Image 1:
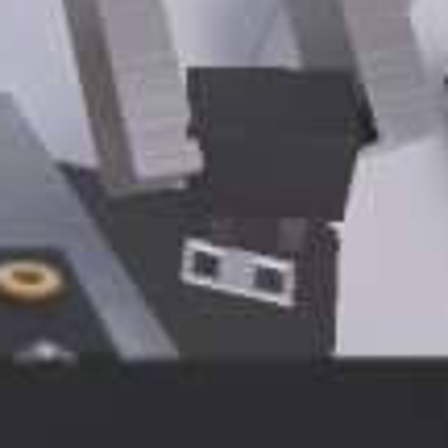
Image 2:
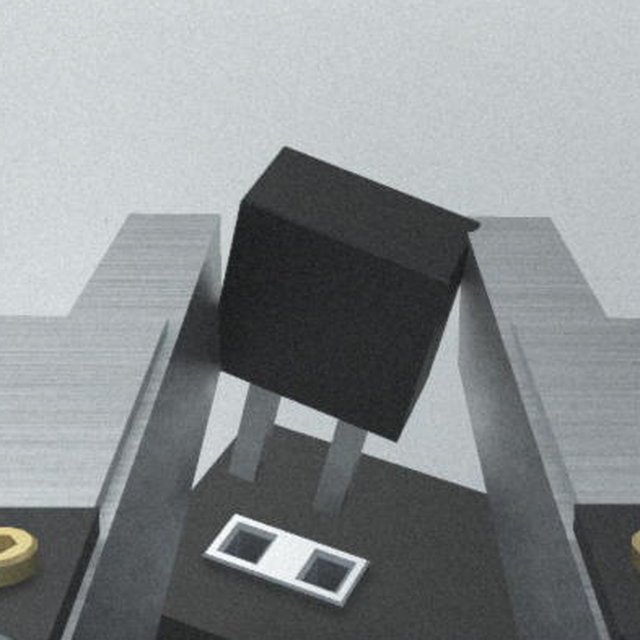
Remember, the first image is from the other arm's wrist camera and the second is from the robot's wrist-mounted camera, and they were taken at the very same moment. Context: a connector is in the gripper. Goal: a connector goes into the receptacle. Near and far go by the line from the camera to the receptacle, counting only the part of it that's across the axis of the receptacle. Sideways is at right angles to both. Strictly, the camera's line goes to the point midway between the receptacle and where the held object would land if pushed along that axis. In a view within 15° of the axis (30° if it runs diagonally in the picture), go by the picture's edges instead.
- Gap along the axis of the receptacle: 12.9 mm
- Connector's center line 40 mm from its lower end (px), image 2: (352, 252)
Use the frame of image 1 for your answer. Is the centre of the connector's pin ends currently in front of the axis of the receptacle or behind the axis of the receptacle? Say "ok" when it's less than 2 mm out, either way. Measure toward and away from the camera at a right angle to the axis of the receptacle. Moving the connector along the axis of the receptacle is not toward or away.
ok
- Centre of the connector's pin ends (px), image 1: (255, 241)
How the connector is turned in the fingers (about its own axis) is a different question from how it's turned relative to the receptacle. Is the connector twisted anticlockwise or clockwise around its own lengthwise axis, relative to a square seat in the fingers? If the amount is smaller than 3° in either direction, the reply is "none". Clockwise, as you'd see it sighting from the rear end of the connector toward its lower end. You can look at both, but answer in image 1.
Clockwise
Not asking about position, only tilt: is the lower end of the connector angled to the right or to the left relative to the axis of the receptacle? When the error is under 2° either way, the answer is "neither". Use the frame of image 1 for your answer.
Right
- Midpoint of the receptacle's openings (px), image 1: (238, 269)
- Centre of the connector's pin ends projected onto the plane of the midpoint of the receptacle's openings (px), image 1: (238, 269)
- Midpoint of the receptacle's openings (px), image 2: (286, 556)
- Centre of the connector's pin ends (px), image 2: (287, 485)
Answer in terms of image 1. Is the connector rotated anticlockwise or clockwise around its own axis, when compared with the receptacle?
Anticlockwise
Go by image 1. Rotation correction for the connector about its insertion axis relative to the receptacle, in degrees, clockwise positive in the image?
+6
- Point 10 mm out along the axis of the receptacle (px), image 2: (287, 502)
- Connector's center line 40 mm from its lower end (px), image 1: (268, 123)
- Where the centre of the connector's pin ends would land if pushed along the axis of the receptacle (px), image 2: (286, 556)
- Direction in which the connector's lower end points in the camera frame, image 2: [-0.25, 0.78, 0.58]
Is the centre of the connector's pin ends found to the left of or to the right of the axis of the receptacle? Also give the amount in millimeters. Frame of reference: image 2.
0.0 mm
